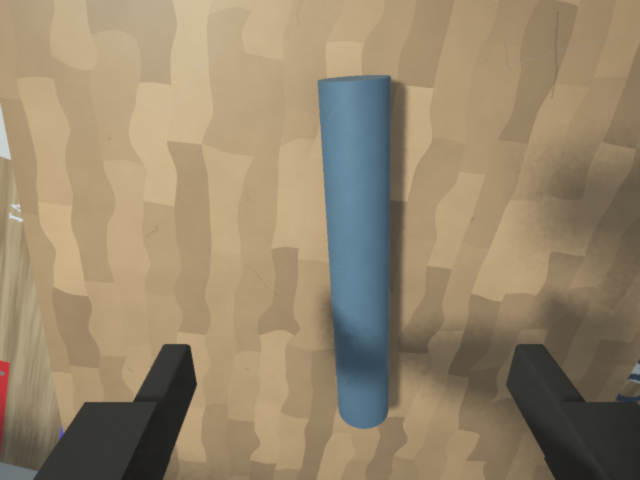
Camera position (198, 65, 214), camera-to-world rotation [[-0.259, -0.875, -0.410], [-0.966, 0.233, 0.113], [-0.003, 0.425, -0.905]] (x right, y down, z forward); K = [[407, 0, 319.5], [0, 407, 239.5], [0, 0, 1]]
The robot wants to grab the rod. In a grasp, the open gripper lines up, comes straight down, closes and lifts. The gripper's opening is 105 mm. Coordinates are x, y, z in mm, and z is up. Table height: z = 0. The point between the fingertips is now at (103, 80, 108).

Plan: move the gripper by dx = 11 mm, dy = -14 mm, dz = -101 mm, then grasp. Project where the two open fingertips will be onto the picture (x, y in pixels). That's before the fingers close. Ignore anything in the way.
(262, 213) and (455, 212)

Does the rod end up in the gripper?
Yes

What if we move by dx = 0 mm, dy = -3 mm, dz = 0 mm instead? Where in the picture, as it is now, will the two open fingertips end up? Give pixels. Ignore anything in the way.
(202, 361) and (516, 361)
